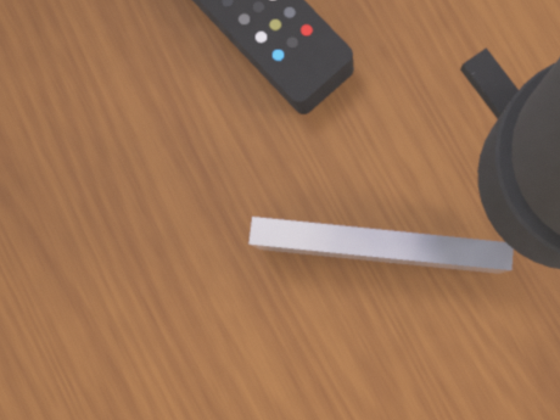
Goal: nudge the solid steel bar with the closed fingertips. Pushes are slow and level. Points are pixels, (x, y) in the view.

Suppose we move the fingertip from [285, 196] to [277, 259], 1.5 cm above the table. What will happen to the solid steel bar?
It slides, and turns counterclockwise by about 20° (seen from above).
